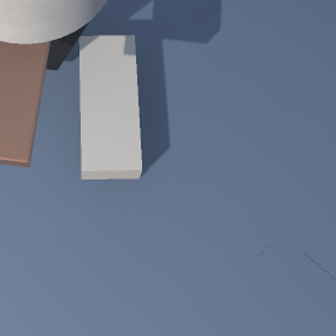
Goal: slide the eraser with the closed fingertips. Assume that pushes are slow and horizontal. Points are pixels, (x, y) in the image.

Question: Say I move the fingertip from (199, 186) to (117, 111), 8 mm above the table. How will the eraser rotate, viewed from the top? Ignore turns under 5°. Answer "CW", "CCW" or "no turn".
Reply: CW
